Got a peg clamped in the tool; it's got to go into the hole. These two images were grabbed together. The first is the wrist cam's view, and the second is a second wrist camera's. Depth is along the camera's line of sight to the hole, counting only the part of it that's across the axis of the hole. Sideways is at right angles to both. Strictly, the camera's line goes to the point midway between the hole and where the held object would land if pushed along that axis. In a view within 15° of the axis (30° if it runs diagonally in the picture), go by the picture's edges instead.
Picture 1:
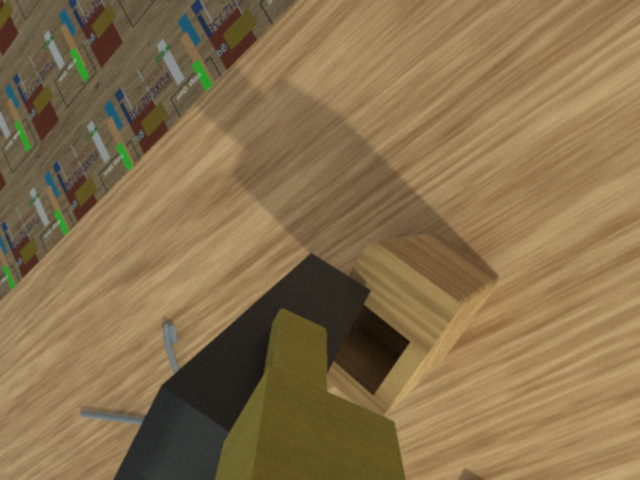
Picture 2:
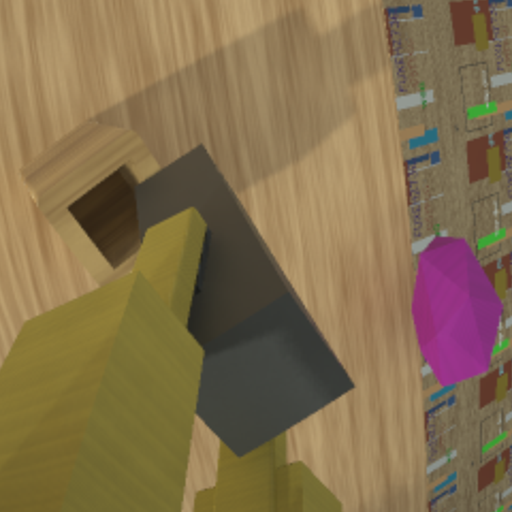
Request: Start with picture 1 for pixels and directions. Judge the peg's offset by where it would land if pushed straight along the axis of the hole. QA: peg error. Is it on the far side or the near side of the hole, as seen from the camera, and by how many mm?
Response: Far side, 4 mm

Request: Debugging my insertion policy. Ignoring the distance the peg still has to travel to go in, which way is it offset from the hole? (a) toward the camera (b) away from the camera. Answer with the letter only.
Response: b

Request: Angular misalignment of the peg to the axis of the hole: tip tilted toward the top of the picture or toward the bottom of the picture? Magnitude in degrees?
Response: up, 14 degrees

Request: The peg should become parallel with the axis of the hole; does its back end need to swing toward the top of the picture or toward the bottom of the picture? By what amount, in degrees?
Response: up, 14 degrees

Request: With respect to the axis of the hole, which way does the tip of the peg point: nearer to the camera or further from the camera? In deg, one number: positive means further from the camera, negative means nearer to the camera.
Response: 8

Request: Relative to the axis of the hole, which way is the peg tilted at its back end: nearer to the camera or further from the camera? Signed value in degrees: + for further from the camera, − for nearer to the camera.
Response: -8
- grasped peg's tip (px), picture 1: x=324, y=299
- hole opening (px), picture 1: x=363, y=346
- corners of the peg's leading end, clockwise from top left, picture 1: x=311, y=252, x=371, y=290, x=336, y=344, x=279, y=307
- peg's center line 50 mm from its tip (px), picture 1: x=272, y=367
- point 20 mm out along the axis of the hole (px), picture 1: x=335, y=361
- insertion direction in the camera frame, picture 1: [0.48, -0.06, 0.87]
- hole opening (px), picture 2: x=122, y=214
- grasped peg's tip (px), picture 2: x=189, y=196
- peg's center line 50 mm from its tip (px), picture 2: x=218, y=272
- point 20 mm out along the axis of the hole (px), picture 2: x=141, y=229
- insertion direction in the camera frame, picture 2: [-0.48, -0.05, 0.88]
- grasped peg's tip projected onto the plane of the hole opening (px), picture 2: x=183, y=193
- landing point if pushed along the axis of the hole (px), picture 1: x=331, y=296

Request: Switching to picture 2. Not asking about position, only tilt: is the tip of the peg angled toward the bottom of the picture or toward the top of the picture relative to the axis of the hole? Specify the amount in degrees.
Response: up, 15 degrees
